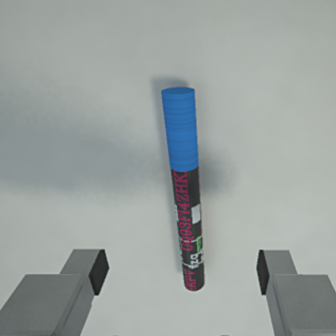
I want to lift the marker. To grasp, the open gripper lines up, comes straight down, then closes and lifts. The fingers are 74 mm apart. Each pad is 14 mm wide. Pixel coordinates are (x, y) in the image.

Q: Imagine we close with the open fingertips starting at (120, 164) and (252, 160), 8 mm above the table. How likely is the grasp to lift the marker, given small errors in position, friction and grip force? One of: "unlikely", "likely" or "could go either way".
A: likely
